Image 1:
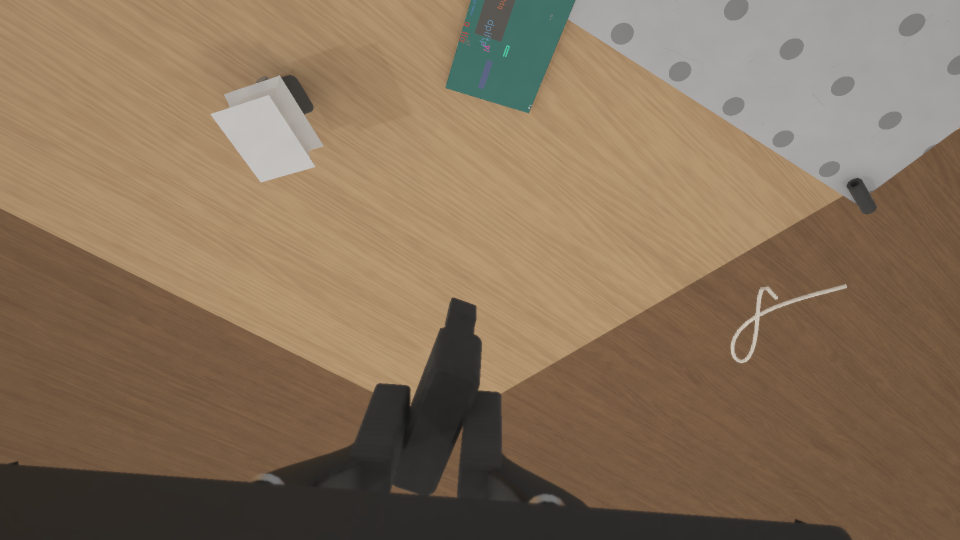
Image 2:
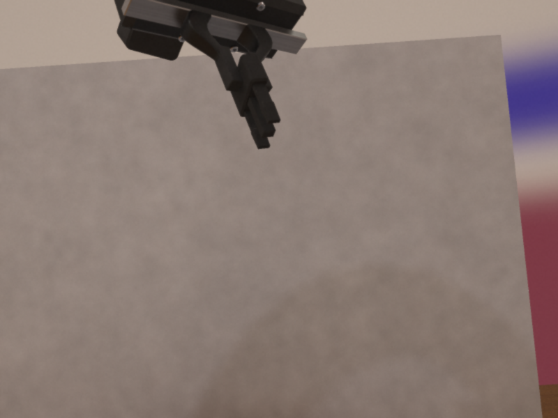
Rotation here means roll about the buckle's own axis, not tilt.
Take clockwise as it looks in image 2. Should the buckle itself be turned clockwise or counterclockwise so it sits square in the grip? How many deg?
17 deg clockwise
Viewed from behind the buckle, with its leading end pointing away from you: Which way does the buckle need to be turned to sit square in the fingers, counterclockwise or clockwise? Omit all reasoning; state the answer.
Counterclockwise
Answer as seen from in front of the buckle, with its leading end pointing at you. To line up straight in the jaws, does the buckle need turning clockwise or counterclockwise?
Clockwise
